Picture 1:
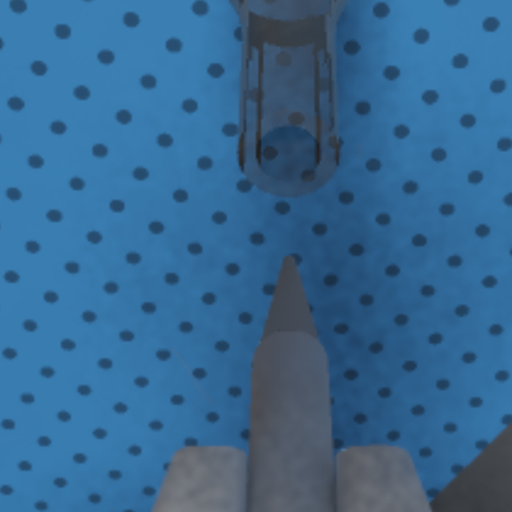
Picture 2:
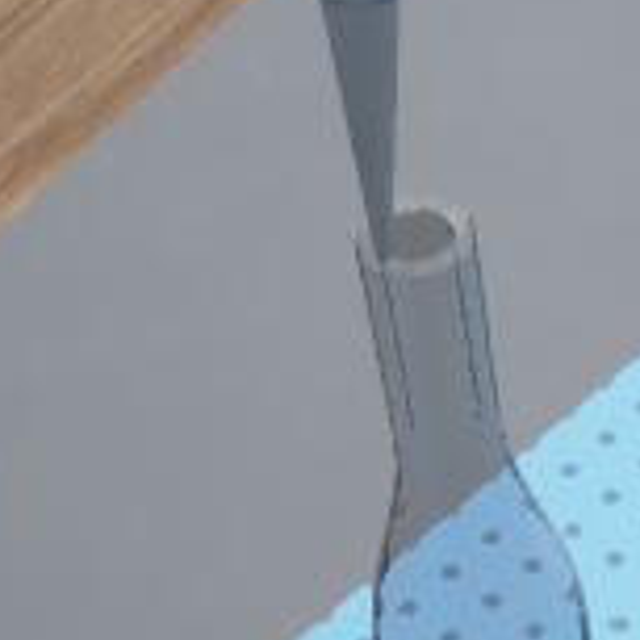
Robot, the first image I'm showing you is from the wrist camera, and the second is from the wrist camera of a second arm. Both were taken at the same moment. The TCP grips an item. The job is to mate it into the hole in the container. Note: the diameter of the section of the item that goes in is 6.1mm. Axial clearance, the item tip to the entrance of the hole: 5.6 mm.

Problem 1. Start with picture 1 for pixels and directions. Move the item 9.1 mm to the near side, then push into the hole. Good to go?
Not yet. Swing the item's back end 13° to the far side, pivoting on its tip. Then make that move, and slide it straight in.
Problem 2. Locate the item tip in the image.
(289, 260)
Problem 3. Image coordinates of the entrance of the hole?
(288, 154)
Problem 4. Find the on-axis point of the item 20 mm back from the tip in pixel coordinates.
(289, 345)
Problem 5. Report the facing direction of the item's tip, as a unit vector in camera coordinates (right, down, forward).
[-0.02, -0.49, 0.87]
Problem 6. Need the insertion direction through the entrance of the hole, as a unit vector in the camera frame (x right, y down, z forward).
[-0.01, -0.68, 0.73]
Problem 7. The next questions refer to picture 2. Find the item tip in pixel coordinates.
(383, 258)
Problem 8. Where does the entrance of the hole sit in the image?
(414, 235)
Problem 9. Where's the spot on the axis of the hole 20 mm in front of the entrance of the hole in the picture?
(383, 47)
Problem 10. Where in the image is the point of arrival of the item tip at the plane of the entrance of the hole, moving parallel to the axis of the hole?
(393, 309)
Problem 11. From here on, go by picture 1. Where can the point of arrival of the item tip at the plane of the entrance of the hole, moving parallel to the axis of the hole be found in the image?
(289, 229)
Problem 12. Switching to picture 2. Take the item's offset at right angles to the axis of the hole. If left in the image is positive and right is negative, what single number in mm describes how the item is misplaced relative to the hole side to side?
+2.9 mm
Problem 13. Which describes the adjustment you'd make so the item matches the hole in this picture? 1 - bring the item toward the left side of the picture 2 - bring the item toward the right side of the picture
2
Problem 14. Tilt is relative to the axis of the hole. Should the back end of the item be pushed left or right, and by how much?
Left, 4°
